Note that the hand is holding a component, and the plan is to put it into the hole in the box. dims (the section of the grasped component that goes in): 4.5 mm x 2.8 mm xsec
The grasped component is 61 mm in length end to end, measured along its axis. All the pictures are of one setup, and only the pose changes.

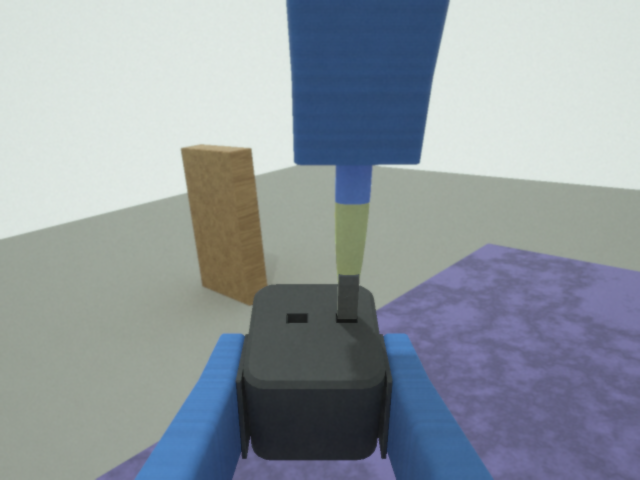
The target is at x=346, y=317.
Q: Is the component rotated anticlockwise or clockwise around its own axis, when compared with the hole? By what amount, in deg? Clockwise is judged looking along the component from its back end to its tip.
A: 0°

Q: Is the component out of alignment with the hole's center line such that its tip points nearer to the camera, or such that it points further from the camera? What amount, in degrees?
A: 0°

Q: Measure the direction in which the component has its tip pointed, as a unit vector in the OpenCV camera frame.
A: [0.00, 0.83, 0.55]

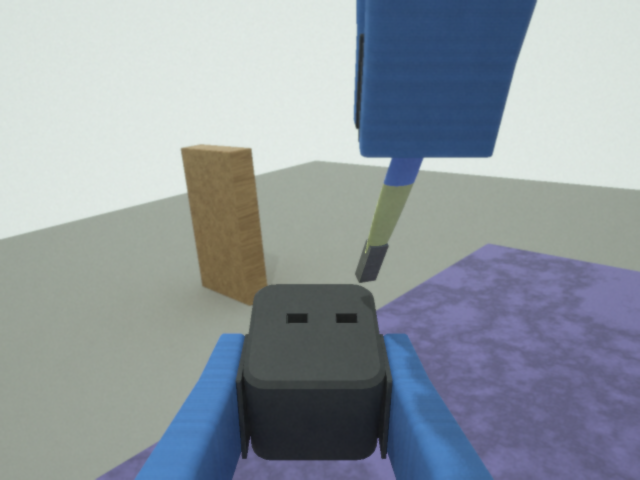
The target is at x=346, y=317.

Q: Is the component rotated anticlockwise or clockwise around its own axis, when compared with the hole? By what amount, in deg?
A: 19° anticlockwise

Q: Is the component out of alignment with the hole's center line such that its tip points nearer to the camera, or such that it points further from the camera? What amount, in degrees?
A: 11° further

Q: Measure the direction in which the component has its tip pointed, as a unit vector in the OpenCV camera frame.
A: [-0.16, 0.69, 0.71]

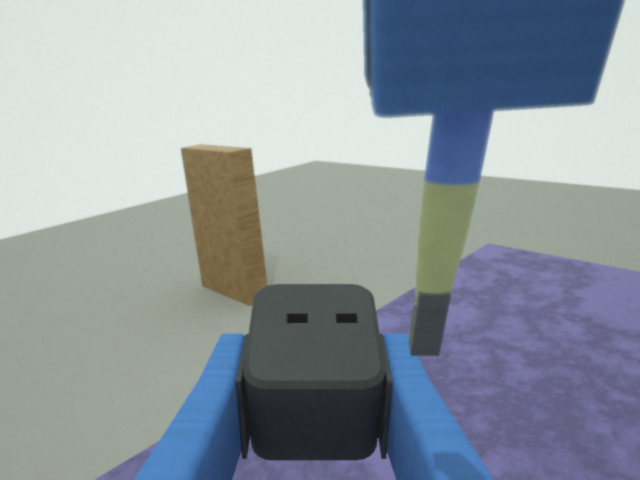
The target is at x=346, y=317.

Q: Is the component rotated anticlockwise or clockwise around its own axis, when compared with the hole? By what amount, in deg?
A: 2° clockwise

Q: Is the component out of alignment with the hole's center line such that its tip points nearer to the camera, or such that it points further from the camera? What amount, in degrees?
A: 0°

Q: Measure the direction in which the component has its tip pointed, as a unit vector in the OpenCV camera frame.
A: [0.00, 0.83, 0.55]

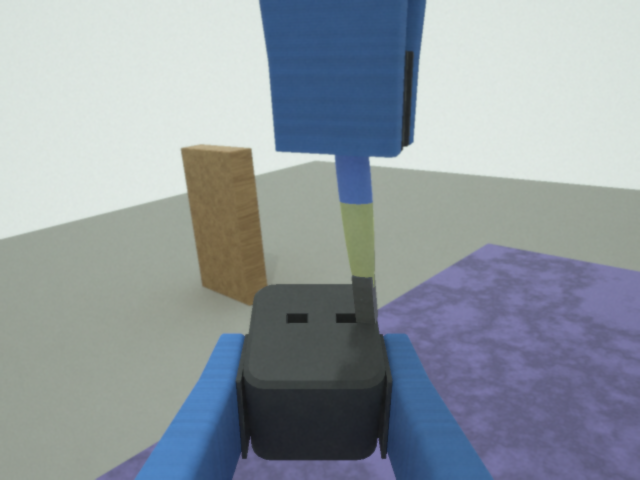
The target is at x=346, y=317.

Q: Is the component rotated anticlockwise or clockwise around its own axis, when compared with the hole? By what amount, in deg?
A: 21° clockwise

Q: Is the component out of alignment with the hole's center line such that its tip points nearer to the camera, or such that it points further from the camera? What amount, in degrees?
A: 4° nearer

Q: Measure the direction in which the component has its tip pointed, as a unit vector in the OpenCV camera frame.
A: [0.13, 0.87, 0.48]

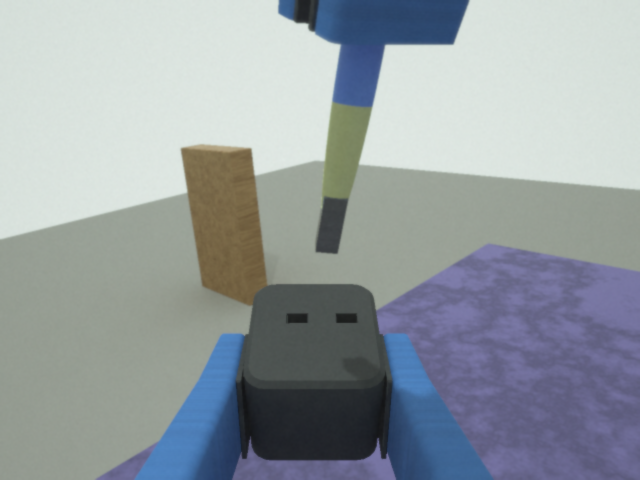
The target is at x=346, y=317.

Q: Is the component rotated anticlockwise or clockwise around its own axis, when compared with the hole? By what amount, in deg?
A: 2° anticlockwise

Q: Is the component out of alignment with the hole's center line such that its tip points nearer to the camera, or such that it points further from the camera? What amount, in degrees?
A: 0°

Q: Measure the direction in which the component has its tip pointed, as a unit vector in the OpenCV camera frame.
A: [-0.13, 0.82, 0.56]

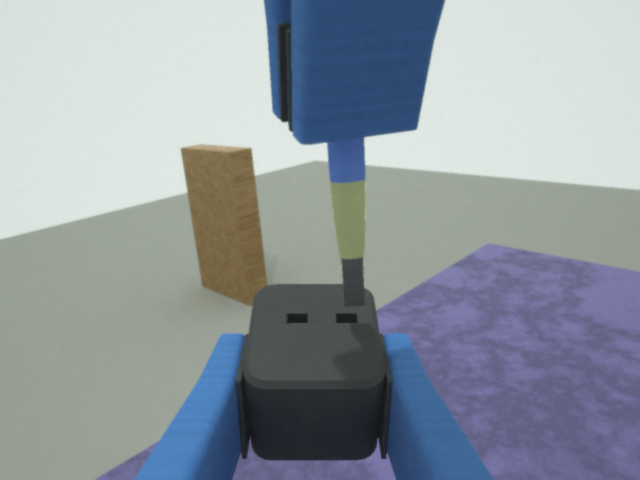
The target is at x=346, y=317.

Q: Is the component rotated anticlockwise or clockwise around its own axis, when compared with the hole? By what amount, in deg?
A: 1° clockwise

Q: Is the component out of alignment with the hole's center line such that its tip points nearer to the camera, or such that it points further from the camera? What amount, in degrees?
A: 3° nearer

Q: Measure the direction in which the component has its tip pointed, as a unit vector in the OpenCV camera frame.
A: [0.08, 0.86, 0.51]

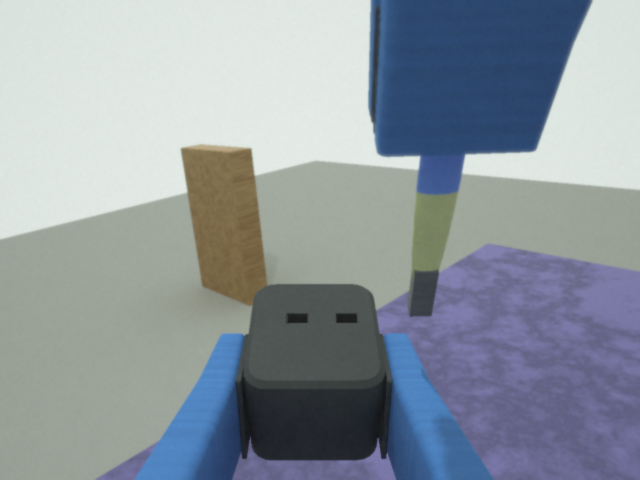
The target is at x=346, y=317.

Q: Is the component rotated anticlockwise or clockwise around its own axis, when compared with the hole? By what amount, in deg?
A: 0°

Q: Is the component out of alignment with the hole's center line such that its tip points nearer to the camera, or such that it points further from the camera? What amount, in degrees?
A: 7° further

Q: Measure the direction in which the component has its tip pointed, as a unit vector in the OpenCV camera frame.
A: [0.04, 0.76, 0.65]

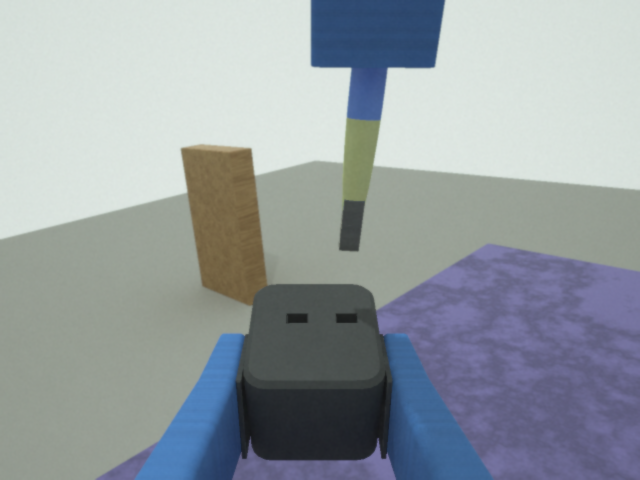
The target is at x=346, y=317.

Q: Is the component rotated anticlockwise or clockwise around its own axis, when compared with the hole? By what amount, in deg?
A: 1° clockwise

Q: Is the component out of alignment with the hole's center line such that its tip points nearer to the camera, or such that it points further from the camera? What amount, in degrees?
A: 5° nearer

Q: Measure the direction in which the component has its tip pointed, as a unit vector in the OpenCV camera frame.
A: [-0.07, 0.87, 0.48]
